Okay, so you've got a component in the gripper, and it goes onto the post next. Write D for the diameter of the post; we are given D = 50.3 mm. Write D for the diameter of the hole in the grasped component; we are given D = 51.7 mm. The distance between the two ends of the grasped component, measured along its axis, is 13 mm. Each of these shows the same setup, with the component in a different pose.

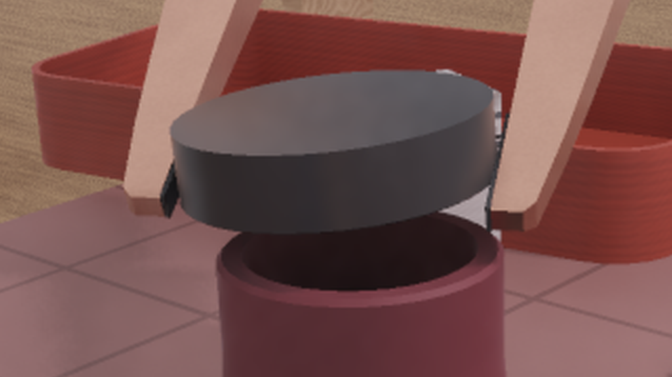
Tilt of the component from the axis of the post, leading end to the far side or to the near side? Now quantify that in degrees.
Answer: near side, 1.1 deg

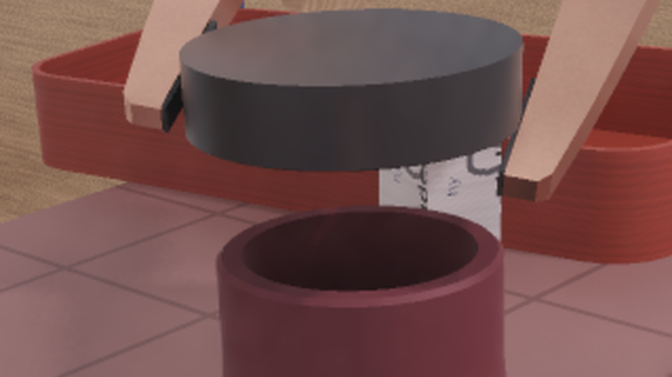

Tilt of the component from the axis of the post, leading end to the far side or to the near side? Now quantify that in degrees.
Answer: 0.0 deg

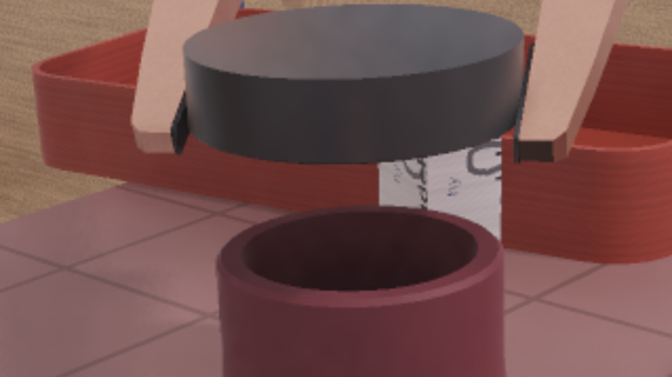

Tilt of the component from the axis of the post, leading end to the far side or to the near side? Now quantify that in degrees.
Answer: 0.0 deg

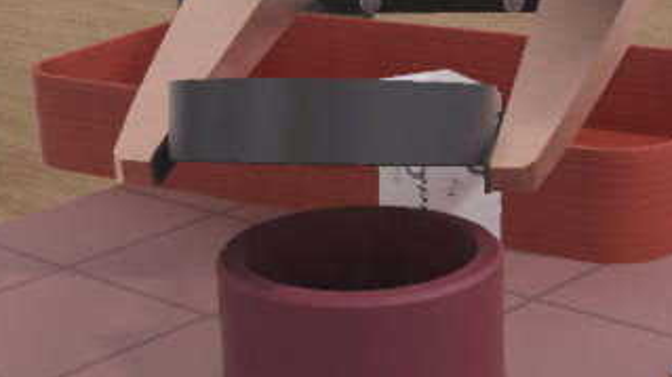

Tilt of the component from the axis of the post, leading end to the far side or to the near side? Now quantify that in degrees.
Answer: near side, 15.7 deg
